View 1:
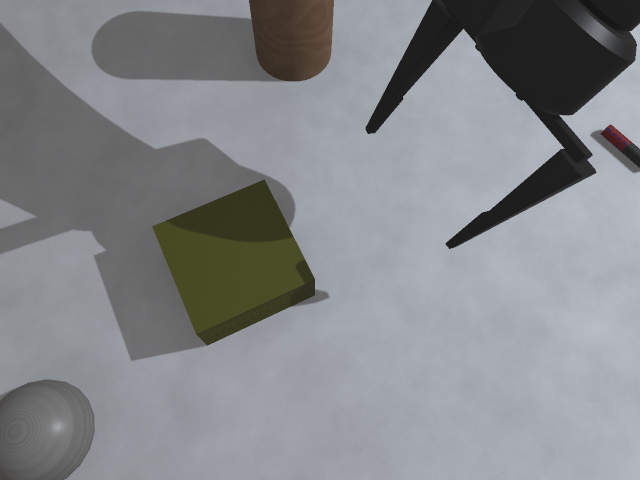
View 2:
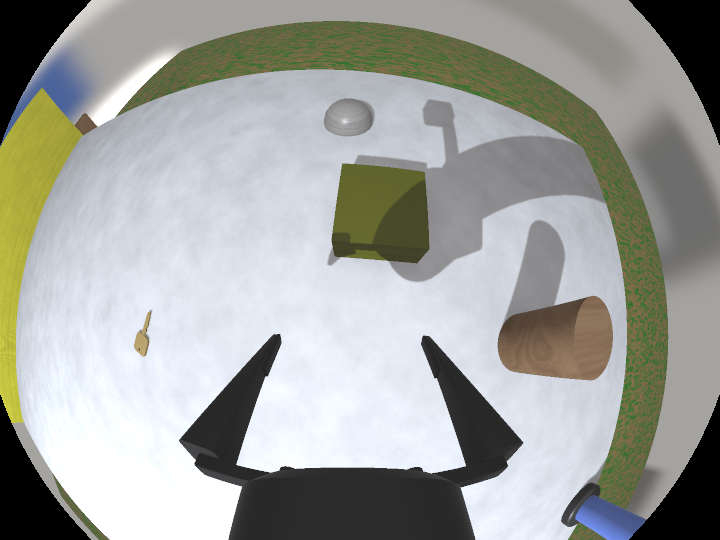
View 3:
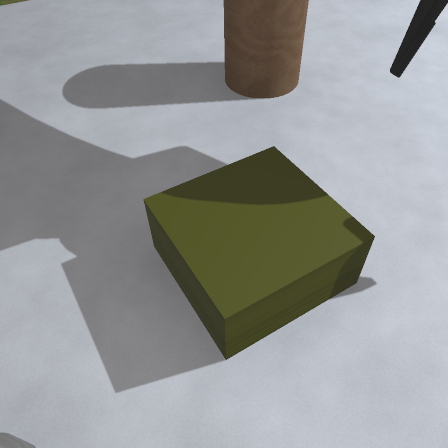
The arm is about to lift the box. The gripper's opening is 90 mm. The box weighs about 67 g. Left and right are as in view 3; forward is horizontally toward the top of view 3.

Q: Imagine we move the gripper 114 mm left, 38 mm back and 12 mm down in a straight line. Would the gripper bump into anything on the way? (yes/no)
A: no
